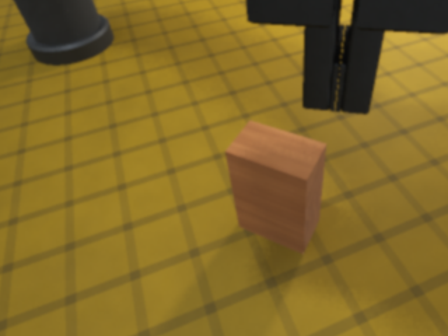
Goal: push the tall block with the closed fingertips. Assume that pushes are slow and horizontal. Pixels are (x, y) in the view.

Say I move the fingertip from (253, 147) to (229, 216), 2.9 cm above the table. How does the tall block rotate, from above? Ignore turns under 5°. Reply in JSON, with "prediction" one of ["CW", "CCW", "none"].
{"prediction": "CCW"}

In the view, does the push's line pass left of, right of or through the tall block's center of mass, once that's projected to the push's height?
Left of it

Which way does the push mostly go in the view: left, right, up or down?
down
